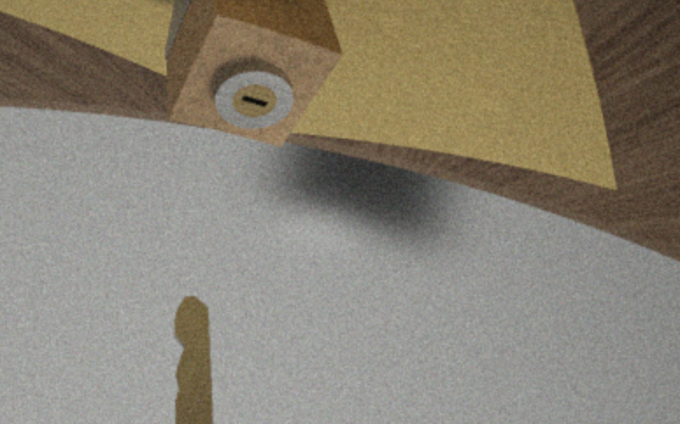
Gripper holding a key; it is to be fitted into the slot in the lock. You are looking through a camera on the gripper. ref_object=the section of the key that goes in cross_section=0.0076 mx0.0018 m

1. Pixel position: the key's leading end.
(190, 298)
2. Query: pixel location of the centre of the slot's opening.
(254, 101)
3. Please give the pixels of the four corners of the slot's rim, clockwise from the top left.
(243, 94), (268, 101), (265, 107), (240, 100)
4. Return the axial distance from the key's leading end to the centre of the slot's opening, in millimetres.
81.8 mm
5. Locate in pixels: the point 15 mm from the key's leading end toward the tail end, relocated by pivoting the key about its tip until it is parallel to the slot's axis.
(192, 359)
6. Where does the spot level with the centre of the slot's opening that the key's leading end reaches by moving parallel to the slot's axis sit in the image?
(180, 65)
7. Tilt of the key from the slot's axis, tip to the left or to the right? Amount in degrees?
0°
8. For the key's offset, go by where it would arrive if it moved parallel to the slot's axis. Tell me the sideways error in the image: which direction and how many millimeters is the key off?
Left, 20.5 mm
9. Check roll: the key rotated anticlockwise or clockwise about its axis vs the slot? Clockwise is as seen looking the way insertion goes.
anticlockwise
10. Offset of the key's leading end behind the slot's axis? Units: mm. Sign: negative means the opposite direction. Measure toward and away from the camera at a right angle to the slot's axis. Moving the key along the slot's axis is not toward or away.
-16.4
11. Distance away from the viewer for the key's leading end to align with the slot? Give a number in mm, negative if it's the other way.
16.4
